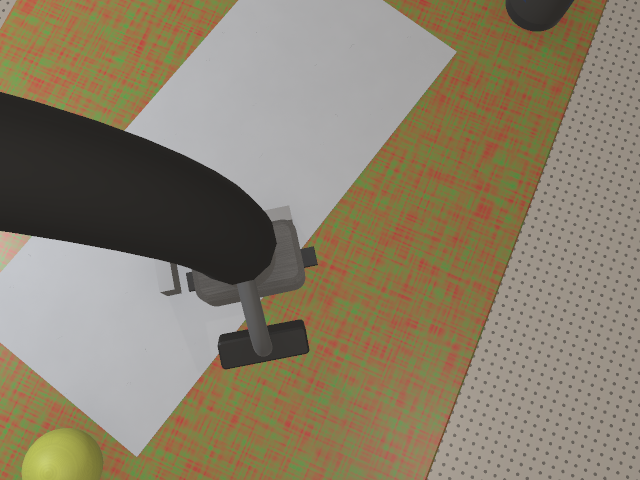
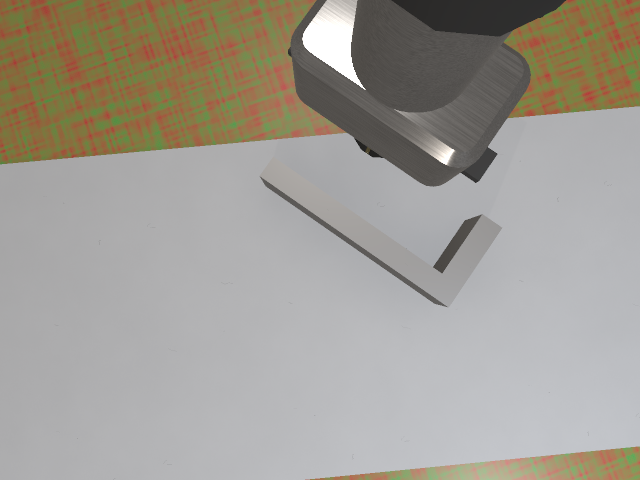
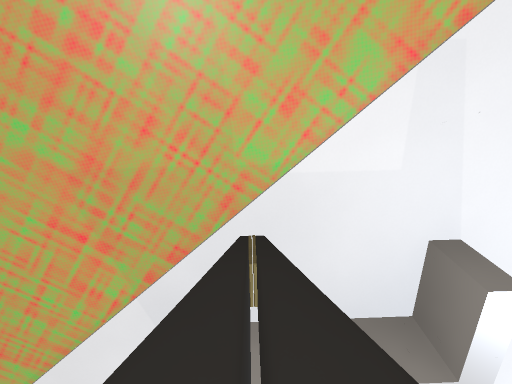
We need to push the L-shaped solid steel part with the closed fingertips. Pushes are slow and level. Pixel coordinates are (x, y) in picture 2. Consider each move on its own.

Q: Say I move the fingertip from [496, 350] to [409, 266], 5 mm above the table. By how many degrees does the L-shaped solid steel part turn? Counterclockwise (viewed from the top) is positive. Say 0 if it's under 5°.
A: 0

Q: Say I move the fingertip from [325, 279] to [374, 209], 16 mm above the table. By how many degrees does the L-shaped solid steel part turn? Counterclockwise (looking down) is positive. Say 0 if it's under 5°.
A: -21

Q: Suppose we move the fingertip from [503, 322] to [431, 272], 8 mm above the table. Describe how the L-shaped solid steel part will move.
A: It slides along with almost no turn.

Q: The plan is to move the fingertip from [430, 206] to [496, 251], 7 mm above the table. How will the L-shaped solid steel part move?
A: It slides, and turns clockwise by about 15° (seen from above).

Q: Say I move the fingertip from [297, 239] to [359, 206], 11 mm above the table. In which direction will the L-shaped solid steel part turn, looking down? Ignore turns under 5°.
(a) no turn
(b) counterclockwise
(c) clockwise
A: c

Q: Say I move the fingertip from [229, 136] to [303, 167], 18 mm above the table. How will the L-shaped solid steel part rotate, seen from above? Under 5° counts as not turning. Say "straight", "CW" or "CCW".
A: straight

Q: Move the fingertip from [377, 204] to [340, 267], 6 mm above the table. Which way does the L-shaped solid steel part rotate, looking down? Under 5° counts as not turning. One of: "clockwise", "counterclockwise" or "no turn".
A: counterclockwise

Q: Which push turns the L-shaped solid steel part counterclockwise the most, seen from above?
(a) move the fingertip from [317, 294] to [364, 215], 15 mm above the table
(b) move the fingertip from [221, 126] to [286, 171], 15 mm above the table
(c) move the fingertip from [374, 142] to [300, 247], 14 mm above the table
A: (c)
